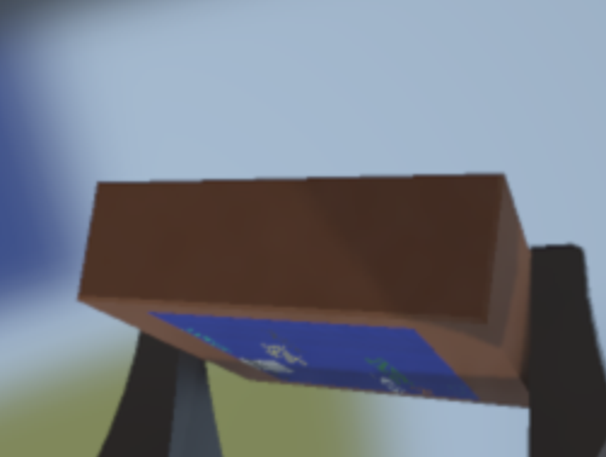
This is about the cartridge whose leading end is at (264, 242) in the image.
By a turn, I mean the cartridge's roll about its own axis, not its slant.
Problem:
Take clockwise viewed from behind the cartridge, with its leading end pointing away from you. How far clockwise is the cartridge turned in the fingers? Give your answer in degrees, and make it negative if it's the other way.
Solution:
-5
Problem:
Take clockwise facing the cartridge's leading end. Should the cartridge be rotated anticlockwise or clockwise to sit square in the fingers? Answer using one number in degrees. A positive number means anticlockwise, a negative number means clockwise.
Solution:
5
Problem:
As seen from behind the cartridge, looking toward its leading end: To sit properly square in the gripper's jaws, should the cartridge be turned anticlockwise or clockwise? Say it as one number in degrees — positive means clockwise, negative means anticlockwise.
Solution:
5
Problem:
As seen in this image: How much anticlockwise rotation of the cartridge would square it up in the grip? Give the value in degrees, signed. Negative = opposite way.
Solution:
5
